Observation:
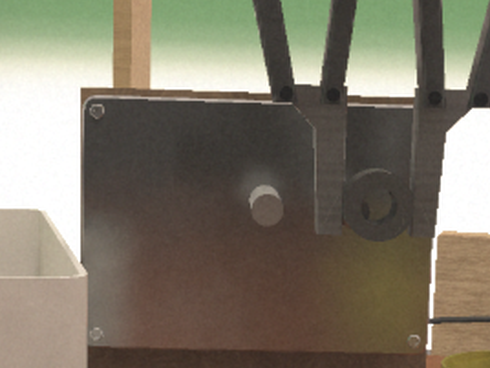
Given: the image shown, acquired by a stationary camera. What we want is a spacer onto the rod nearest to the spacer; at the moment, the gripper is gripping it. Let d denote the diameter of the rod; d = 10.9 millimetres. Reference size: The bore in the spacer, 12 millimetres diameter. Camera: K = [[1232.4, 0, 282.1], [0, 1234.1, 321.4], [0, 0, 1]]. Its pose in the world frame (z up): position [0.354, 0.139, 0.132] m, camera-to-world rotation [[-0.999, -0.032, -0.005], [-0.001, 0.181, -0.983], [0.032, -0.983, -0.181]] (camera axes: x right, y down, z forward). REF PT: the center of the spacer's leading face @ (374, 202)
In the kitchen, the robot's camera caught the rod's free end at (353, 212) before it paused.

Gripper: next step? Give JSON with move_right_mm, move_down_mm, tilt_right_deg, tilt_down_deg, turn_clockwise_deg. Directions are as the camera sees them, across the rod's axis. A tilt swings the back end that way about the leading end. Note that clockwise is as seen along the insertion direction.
{"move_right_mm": -6.8, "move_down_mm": 3.3, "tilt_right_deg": 0, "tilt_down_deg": 0, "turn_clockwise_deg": 0}
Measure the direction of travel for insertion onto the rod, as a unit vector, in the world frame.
[0.04, -1.00, 0.00]
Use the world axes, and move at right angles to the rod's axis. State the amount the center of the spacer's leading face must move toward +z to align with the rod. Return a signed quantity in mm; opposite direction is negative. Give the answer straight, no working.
-3.5
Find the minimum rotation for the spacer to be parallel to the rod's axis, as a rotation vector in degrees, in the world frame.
[0, 0, 0]
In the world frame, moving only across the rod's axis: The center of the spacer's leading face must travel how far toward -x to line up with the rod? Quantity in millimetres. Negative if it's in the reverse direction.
-6.7
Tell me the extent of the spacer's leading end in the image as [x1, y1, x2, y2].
[340, 168, 407, 236]
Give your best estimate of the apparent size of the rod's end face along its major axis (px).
32
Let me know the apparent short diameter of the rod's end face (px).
32
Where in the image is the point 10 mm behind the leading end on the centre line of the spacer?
(377, 205)
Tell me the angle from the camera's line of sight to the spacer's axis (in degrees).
8
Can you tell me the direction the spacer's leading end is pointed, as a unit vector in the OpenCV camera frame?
[-0.04, -0.18, 0.98]
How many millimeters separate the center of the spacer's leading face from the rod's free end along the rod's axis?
Hard to tell from nearly end-on: about 0 to 15 mm. A look from the side would help.
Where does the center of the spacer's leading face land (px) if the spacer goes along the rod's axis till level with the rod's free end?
(373, 202)
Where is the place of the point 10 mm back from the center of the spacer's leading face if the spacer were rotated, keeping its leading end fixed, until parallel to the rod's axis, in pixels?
(377, 205)
